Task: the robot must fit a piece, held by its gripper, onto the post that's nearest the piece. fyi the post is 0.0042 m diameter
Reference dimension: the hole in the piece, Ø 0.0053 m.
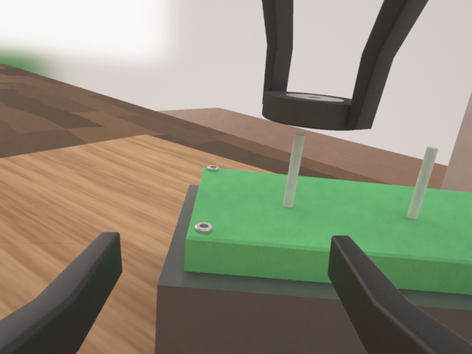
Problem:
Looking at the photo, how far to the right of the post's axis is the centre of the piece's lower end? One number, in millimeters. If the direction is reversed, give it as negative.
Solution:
3.4

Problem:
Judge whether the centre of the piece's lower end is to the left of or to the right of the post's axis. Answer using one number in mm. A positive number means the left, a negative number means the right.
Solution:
-3.4

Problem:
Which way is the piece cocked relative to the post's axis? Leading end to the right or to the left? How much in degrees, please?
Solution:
Right, 1°

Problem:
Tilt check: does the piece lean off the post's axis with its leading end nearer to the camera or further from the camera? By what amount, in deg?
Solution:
Nearer, 1°

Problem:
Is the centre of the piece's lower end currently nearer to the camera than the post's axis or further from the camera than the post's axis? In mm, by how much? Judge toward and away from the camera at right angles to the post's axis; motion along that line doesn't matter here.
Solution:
Further, 1.0 mm

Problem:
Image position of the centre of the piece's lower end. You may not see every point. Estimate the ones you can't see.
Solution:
(310,120)

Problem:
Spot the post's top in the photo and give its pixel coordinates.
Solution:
(299,133)

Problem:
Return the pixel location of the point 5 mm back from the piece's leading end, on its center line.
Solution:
(312,108)

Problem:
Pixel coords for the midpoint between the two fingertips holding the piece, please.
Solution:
(311,115)

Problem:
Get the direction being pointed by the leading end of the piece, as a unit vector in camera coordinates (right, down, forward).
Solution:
[-0.09, 0.95, 0.31]

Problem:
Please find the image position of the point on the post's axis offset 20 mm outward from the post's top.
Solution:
(308,82)

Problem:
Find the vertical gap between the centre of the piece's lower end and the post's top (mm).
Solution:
5.5 mm

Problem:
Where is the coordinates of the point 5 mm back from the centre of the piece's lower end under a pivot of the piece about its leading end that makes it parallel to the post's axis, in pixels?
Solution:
(313,108)

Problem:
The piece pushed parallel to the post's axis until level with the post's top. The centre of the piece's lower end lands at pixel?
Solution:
(308,134)

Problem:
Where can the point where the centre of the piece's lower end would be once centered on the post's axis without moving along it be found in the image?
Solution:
(302,120)

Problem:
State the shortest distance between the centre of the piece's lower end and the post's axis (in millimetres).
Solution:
3.6 mm

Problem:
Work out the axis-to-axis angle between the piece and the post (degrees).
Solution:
2°
